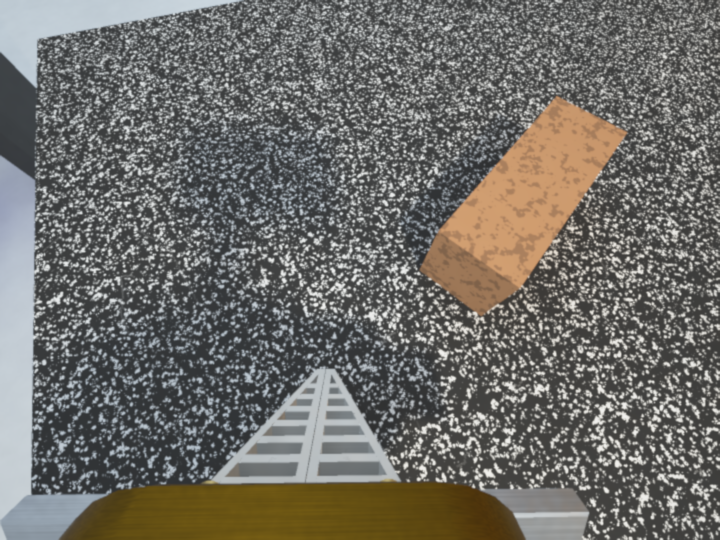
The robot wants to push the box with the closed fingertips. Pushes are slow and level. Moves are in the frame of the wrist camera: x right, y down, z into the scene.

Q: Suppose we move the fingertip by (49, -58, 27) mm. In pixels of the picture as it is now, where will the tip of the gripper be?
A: (437, 237)

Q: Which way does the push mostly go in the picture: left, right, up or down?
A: up

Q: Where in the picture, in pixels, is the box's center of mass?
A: (519, 203)

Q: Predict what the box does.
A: It slides, and turns clockwise by about 10° (seen from above).

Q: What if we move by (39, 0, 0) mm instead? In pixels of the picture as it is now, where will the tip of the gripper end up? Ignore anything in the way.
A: (429, 381)
